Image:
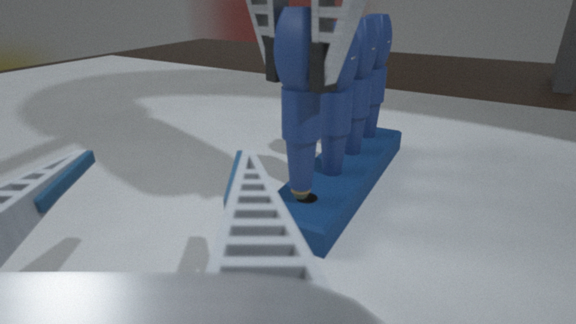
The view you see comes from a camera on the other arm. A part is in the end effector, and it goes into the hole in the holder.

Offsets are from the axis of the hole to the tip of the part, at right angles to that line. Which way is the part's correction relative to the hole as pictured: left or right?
Right
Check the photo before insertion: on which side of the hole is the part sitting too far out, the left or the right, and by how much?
The left, 2.9 mm
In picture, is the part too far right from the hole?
No
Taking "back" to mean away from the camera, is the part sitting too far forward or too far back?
too far forward
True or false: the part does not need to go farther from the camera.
False
